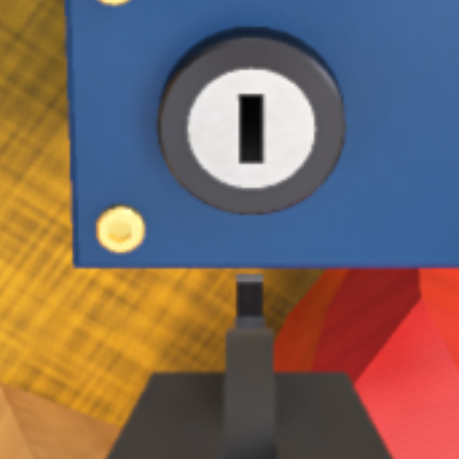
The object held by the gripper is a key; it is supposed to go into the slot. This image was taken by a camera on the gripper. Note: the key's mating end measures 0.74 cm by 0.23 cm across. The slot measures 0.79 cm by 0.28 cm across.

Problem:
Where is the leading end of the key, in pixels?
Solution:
(249, 284)
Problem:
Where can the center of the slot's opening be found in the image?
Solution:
(251, 129)
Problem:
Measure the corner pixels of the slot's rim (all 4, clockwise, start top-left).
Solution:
(238, 93), (264, 93), (264, 163), (238, 163)
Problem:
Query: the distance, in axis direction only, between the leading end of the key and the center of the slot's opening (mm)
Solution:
30.4 mm
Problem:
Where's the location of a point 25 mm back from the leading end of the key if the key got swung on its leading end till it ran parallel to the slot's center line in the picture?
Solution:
(249, 432)
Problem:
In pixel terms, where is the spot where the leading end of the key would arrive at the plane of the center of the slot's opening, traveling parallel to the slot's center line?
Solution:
(249, 158)
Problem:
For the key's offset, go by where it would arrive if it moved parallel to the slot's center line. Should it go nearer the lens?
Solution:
Yes
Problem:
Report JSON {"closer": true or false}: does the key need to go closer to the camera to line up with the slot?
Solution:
{"closer": true}
